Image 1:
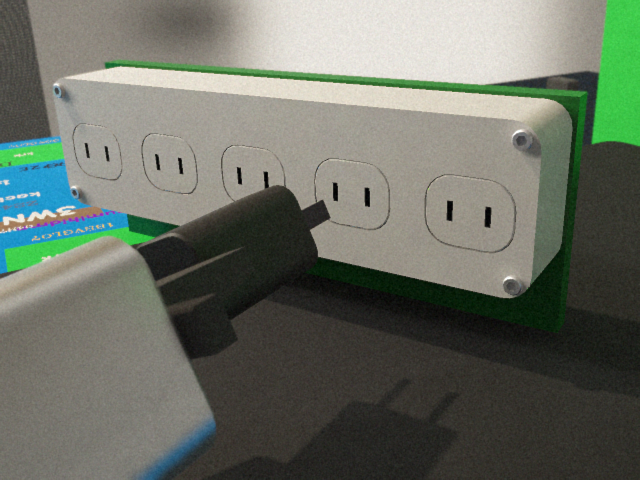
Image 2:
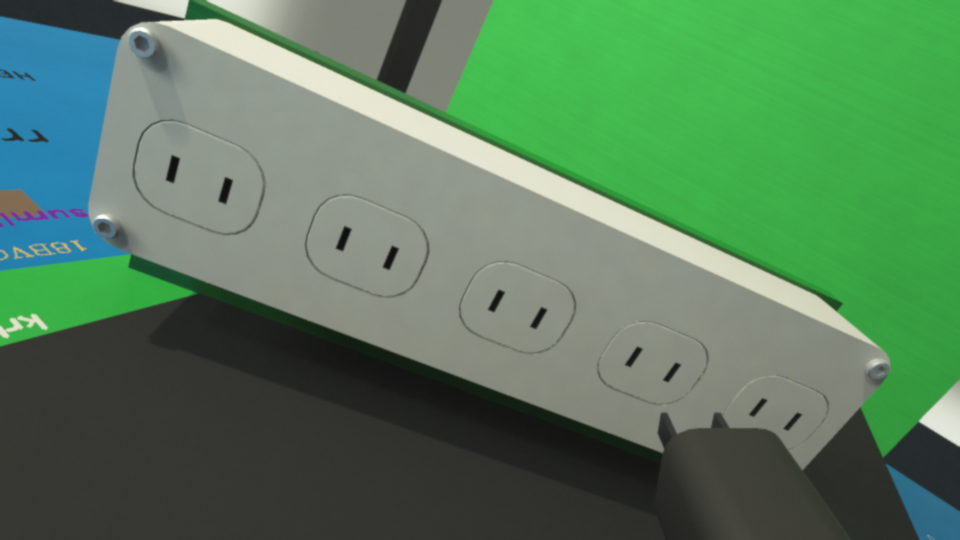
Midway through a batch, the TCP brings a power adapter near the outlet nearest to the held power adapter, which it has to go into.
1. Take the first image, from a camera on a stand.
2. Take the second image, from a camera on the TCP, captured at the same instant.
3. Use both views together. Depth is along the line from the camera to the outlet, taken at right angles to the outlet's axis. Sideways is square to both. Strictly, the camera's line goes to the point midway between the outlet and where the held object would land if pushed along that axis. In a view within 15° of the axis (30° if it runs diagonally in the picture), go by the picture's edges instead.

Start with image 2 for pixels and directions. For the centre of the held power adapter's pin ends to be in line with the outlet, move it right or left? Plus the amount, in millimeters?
1.3 mm left

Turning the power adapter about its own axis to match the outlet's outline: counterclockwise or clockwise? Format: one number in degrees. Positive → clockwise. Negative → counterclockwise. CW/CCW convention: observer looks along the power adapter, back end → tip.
25

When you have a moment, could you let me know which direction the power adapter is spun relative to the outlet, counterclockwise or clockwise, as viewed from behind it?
Counterclockwise

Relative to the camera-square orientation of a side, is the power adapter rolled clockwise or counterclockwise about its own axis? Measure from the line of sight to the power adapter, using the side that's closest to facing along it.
Clockwise
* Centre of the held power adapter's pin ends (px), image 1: [310, 214]
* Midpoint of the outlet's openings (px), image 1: [351, 194]
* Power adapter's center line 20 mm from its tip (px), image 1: [272, 234]
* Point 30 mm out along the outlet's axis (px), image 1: [302, 222]
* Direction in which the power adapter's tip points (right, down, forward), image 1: [0.55, -0.33, 0.76]
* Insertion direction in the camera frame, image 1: [0.54, -0.34, 0.77]
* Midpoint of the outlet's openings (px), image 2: [653, 364]
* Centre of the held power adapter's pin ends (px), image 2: [688, 421]
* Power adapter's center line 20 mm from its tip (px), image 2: [720, 484]
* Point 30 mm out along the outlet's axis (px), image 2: [690, 437]
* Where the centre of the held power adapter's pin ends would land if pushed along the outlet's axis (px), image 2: [656, 361]
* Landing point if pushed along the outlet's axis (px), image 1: [352, 191]
